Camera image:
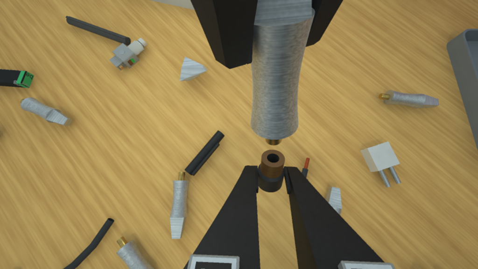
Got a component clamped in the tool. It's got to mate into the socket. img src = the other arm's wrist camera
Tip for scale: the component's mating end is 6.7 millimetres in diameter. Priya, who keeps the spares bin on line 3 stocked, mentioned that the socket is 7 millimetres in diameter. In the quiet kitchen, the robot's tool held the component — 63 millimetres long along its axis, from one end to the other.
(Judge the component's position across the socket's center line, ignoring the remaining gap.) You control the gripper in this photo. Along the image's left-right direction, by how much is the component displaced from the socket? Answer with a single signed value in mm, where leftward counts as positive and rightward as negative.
+1.1 mm

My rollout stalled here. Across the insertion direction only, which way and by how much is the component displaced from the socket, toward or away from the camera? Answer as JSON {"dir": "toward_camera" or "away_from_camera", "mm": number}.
{"dir": "toward_camera", "mm": 20.0}

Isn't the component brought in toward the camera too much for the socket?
Yes

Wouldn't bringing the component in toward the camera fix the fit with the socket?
No

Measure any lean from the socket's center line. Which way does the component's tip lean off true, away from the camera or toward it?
Away

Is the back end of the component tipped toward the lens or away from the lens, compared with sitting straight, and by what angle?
Toward the lens, 5°

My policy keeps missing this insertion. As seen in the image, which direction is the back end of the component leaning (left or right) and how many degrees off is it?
Left, 4 degrees

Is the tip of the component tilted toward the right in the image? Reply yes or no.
yes

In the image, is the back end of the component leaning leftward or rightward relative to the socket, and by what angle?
Leftward, 4°
